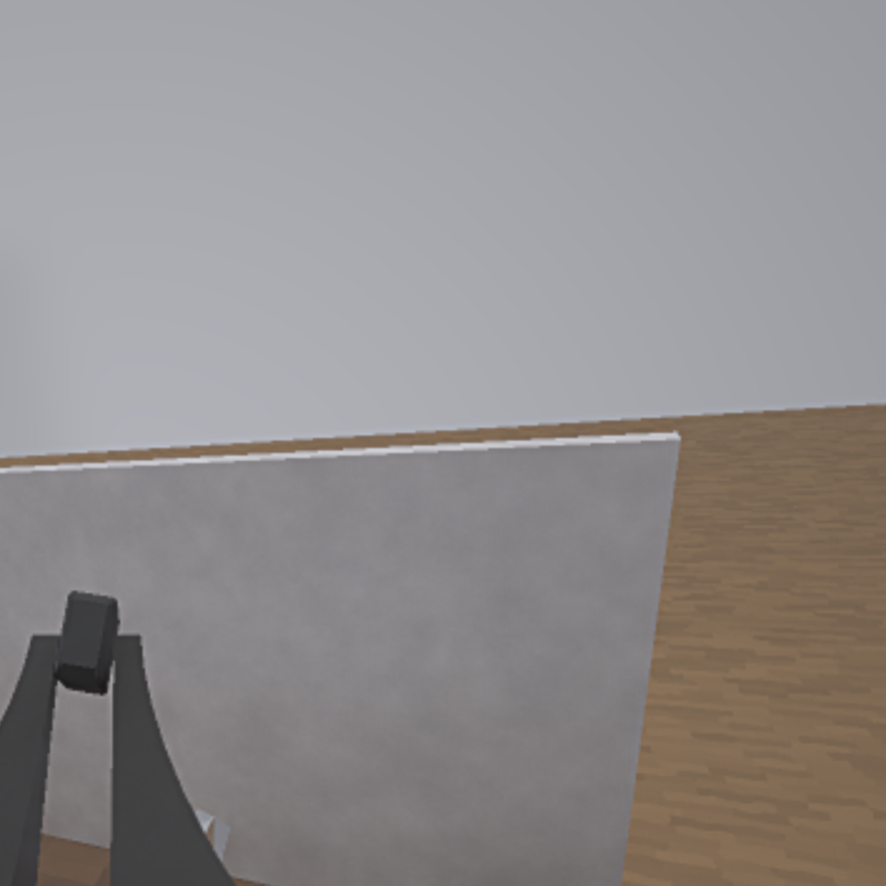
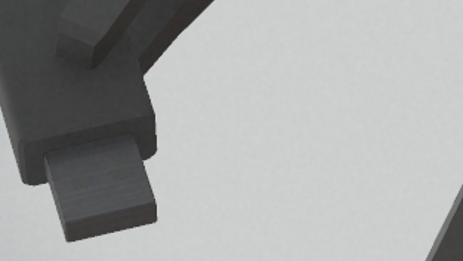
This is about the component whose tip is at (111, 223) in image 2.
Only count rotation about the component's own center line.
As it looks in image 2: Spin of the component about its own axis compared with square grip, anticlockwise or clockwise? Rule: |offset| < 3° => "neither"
anticlockwise
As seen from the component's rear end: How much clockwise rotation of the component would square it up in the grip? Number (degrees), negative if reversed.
-10
